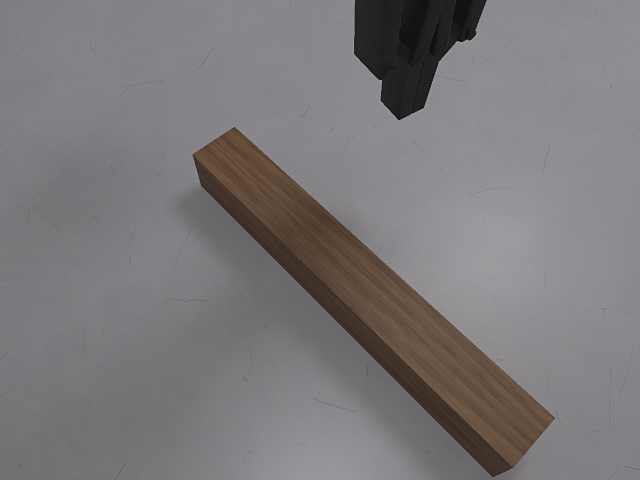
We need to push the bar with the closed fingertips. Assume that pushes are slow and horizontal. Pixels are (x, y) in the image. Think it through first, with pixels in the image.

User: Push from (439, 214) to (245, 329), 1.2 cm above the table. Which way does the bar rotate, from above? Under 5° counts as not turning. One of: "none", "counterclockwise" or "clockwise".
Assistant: Center of mass: (350, 283)
Looking along the push, its line passes 0.7 cm right of the center of mass.
Pushing on the right turns it counterclockwise.
Answer: counterclockwise
